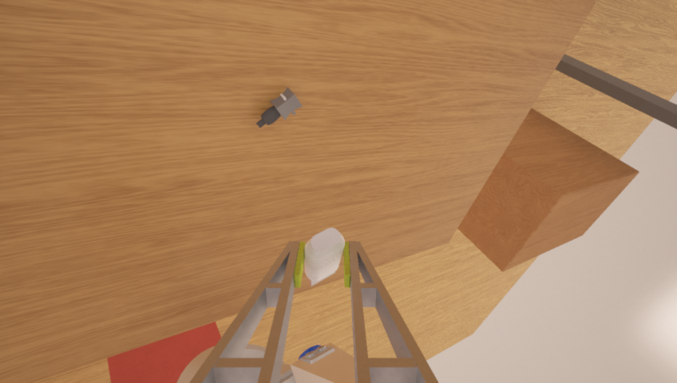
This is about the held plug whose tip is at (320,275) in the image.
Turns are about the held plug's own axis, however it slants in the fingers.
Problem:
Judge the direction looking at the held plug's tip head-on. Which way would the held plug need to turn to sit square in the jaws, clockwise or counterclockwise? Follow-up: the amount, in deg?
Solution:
Counterclockwise, 31 degrees

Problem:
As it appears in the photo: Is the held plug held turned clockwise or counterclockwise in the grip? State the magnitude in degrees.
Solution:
Counterclockwise, 31 degrees
